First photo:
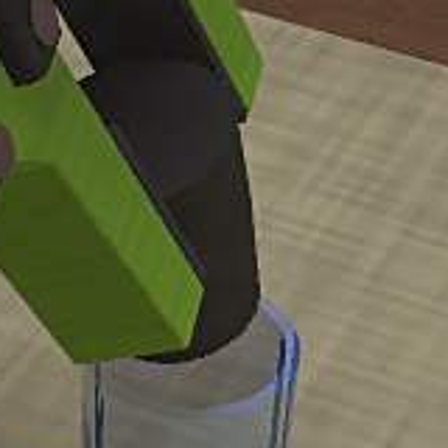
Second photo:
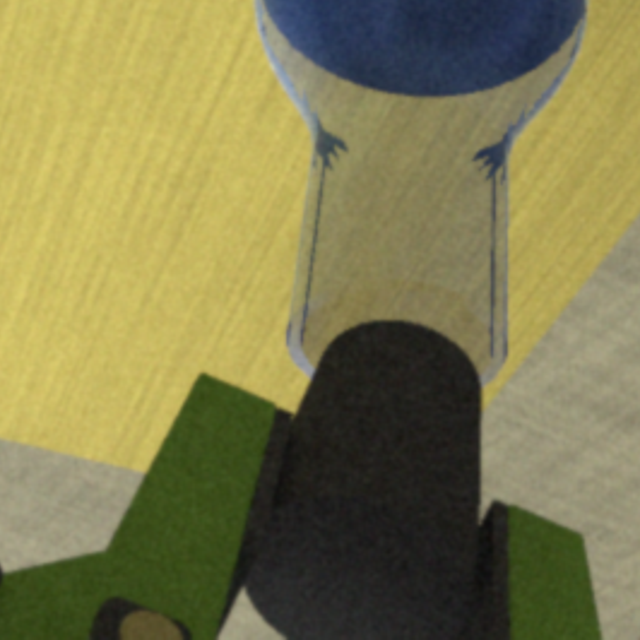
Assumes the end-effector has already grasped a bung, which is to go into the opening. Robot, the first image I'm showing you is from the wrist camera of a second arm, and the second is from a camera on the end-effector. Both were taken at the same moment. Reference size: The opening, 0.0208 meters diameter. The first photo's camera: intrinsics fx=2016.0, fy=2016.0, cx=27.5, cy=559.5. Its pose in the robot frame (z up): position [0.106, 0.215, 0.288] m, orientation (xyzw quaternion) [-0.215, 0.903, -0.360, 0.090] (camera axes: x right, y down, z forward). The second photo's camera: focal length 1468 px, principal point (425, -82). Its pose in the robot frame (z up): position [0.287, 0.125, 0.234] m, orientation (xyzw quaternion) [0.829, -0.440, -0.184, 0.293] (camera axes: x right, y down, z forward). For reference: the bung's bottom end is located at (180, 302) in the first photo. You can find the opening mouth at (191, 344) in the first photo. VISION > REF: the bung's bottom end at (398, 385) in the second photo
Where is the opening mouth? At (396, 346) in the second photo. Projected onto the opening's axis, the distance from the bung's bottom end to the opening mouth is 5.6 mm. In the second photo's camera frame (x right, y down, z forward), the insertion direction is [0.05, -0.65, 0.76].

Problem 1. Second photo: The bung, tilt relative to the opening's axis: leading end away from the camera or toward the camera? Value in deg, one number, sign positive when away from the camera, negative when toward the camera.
+15

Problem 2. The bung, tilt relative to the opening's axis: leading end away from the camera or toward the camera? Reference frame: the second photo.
Away

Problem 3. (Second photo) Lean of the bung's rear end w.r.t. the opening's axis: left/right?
Left

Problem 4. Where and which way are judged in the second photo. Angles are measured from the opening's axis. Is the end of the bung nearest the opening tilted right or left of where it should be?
right

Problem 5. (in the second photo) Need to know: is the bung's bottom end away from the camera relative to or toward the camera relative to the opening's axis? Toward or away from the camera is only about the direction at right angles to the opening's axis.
Toward
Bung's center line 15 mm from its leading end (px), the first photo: (151, 203)
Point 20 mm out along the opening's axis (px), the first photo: (201, 195)
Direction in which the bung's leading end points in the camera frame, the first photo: [0.26, 0.57, 0.78]
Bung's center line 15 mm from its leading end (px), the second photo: (374, 497)
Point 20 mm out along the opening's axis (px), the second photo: (383, 525)
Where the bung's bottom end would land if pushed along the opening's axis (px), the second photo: (402, 339)
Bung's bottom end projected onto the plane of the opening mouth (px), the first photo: (178, 342)

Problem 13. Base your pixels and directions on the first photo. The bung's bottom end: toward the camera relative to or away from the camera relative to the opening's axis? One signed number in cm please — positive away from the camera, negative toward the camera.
0.0
